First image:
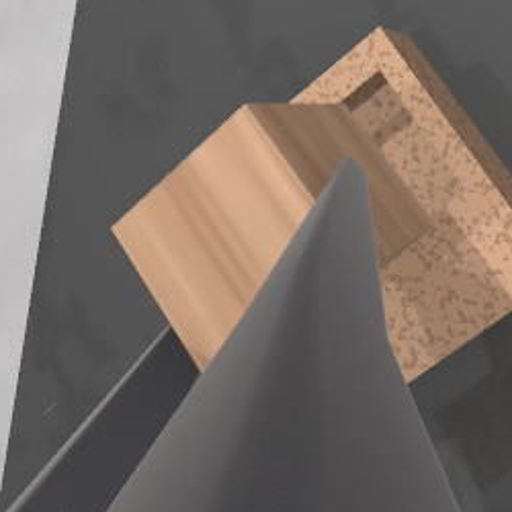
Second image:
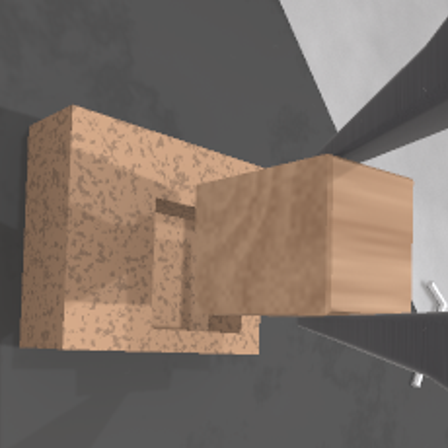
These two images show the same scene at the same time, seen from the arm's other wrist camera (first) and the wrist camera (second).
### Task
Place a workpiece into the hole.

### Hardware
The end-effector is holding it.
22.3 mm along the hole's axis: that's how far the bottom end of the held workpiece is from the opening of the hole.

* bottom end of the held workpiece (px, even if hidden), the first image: (335, 209)
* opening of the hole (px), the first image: (365, 172)
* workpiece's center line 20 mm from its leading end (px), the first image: (295, 224)
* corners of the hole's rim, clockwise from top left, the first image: (274, 155), (379, 69), (465, 190), (351, 276)
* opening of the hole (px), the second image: (201, 269)
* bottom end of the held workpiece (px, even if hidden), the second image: (238, 254)
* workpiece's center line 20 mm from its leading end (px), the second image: (293, 249)
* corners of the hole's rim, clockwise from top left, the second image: (155, 197), (244, 218), (240, 333), (151, 328)
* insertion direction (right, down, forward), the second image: [-0.66, 0.00, 0.75]
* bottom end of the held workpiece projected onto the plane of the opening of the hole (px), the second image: (186, 261)
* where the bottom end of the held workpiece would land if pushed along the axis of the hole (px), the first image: (372, 196)

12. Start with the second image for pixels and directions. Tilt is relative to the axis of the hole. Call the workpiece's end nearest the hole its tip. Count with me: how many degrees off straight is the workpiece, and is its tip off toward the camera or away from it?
2 degrees, away from the camera.

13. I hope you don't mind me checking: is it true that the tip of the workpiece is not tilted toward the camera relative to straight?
Yes

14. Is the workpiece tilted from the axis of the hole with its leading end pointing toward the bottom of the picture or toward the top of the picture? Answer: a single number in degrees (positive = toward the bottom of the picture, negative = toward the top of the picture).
-1

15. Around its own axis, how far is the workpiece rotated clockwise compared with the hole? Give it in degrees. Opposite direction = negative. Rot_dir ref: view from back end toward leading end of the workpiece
-3

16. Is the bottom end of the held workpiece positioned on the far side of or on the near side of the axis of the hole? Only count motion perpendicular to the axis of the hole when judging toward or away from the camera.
near side
